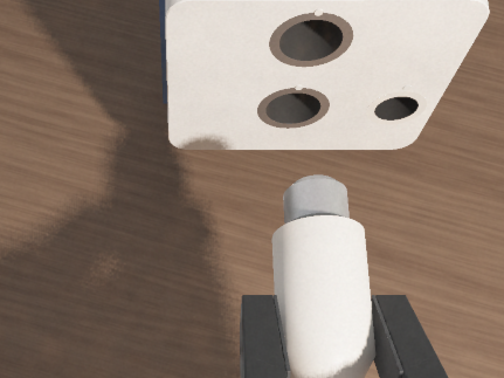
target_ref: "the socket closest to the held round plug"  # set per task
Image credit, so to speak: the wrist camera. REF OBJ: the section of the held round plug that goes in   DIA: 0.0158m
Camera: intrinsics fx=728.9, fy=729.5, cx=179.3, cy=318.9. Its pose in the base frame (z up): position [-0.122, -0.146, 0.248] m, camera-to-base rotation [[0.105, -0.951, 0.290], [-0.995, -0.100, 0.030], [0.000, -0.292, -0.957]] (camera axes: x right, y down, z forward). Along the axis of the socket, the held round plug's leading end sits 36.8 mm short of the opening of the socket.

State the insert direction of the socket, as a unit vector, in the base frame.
[0.99, 0.11, 0.00]
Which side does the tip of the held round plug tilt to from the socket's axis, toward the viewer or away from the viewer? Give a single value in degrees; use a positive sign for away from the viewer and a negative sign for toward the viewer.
+2.4
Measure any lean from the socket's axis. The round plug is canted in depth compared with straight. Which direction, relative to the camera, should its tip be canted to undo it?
Toward the camera
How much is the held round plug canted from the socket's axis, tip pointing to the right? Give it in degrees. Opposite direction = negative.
-0.4
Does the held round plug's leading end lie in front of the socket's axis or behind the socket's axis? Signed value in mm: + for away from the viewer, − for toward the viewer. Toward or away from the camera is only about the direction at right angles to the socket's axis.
+8.4
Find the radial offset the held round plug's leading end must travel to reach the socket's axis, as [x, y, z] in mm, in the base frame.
[0.0, 0.3, 8.5]
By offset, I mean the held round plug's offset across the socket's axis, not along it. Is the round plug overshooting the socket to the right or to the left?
left
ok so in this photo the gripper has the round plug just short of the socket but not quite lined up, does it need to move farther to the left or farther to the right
farther to the right
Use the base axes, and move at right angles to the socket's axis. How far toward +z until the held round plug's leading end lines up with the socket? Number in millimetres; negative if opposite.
+8.5
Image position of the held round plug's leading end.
(314, 186)
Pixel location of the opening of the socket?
(310, 41)
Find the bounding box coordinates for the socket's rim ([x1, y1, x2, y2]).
[279, 19, 342, 60]
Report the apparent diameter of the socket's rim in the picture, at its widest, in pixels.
64
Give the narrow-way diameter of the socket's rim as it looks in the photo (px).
40
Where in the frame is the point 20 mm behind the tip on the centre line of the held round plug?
(319, 258)
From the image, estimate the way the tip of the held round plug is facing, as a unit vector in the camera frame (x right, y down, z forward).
[0.00, -0.94, 0.33]
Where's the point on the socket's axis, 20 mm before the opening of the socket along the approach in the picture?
(315, 109)
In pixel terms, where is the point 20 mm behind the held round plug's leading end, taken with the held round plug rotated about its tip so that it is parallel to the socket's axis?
(318, 260)
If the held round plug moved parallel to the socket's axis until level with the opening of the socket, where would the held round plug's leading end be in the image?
(306, 61)
